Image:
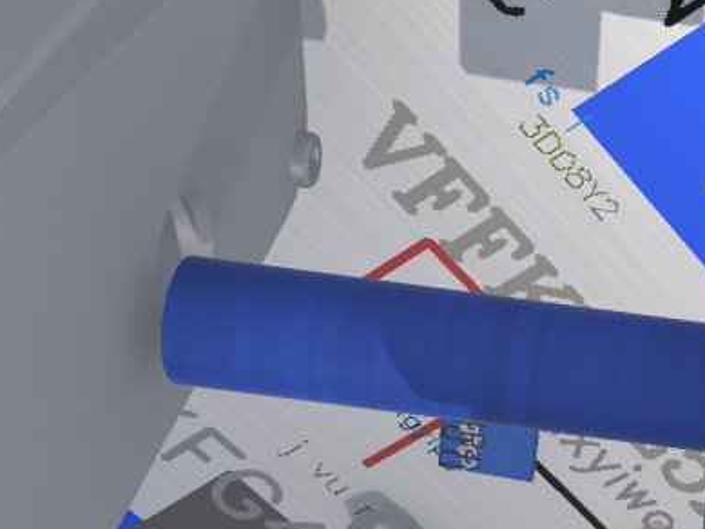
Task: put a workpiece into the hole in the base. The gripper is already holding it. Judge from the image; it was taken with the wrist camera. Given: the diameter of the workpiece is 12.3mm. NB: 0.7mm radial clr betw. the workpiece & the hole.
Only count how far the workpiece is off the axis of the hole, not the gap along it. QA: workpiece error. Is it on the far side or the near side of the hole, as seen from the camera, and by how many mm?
Near side, 7.0 mm
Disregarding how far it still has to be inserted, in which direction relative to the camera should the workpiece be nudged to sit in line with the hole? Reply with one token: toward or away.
away
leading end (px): (185, 319)
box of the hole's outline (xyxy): [159, 197, 208, 333]
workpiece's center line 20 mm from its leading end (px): (397, 347)
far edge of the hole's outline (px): (207, 269)
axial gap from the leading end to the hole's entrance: 3.0 mm
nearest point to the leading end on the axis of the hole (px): (215, 269)
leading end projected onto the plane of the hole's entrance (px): (152, 315)
